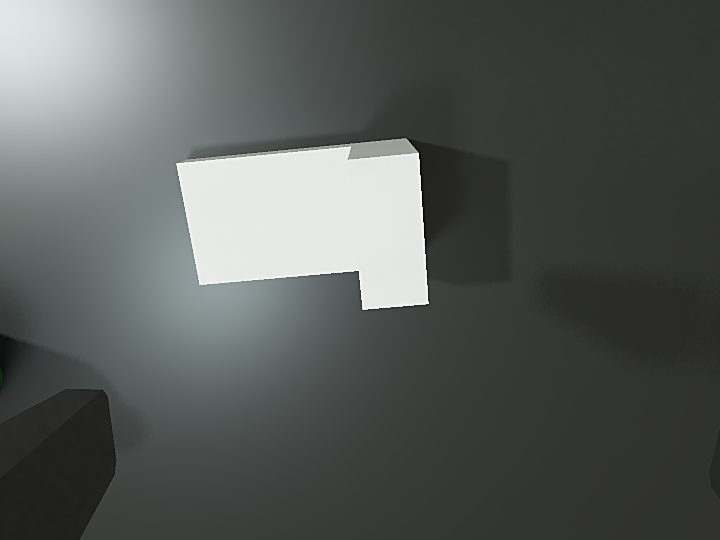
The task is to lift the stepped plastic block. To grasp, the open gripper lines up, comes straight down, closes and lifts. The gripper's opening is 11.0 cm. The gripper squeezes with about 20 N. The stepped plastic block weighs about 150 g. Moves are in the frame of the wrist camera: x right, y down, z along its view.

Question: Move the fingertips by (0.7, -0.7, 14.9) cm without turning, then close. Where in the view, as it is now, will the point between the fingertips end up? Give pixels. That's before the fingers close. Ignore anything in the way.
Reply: (397, 322)

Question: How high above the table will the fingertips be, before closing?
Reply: 3.9 cm

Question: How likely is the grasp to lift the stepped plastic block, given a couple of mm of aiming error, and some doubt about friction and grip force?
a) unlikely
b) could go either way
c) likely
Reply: a

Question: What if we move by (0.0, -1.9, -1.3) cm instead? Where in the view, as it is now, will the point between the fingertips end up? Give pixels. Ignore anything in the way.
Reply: (421, 339)

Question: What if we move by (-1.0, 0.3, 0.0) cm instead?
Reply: (357, 453)

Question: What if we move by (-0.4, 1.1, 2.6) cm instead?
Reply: (384, 449)

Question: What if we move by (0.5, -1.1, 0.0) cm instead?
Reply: (443, 373)

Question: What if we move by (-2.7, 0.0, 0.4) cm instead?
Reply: (266, 429)
